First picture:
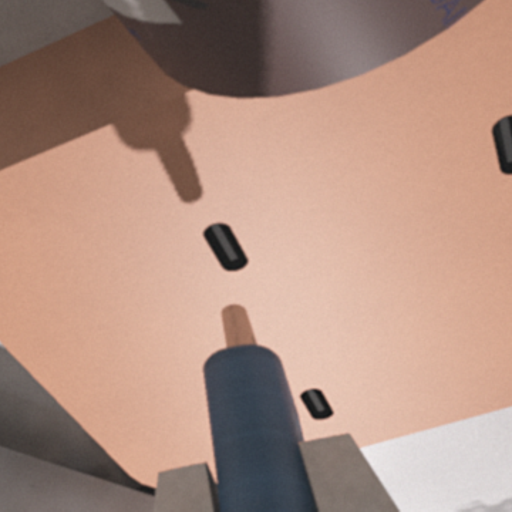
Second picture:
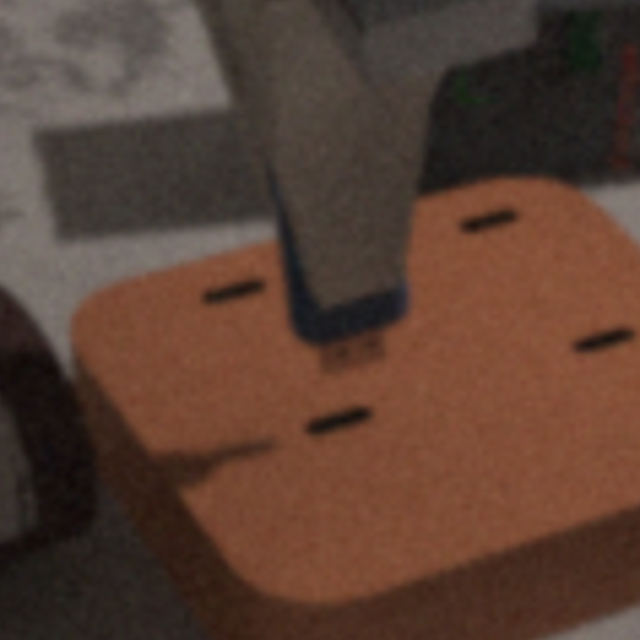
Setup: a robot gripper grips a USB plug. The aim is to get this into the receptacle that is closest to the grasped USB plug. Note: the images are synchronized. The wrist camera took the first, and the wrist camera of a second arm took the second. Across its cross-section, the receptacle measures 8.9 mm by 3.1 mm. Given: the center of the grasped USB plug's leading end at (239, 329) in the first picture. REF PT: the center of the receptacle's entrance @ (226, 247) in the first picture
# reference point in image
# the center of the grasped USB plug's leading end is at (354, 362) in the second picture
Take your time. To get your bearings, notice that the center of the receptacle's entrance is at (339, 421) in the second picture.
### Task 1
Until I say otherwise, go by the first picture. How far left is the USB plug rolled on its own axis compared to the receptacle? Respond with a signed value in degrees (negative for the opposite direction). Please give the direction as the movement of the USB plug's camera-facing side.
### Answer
-7
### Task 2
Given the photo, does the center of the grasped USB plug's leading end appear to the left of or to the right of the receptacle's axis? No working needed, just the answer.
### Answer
left
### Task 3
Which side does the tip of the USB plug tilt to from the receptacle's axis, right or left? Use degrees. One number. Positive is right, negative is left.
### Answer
5
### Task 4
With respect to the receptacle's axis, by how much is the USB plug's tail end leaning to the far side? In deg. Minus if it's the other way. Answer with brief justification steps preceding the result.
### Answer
If it were straight, the USB plug would be seen about 57° from end-on
It's seen about 51° from end-on
Its tail end leans 57 - 51 = 6° to the near side, so its tip points to the far side
So: -6
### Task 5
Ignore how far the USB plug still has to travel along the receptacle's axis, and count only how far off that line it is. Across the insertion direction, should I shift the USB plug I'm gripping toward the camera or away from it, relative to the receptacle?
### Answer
I should shift it toward the camera.
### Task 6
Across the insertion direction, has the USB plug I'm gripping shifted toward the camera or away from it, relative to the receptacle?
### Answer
It has shifted away from the camera.
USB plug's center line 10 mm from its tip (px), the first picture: (255, 417)
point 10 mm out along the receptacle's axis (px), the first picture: (250, 326)
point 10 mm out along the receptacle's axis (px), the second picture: (339, 353)
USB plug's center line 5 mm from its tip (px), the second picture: (351, 331)
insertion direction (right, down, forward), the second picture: [-0.05, 0.74, 0.67]
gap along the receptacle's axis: 9.1 mm
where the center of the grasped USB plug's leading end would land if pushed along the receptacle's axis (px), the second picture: (354, 423)
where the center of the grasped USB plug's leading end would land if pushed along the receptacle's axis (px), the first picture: (219, 258)
